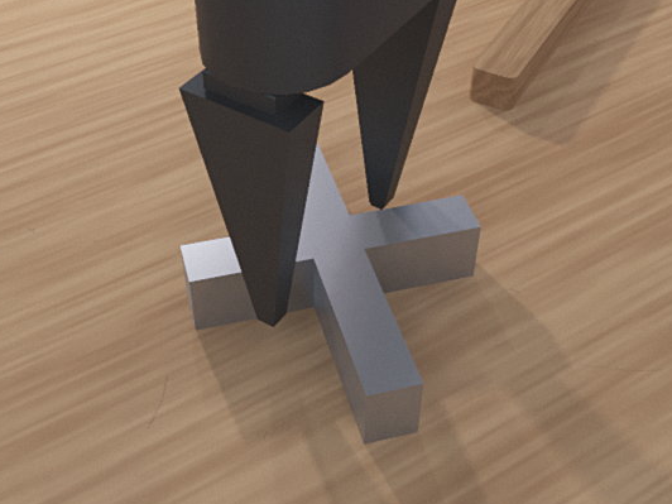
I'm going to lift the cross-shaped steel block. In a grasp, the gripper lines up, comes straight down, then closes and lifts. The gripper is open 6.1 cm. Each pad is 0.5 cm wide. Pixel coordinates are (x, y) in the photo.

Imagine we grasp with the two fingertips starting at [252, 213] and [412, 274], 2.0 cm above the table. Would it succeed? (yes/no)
yes
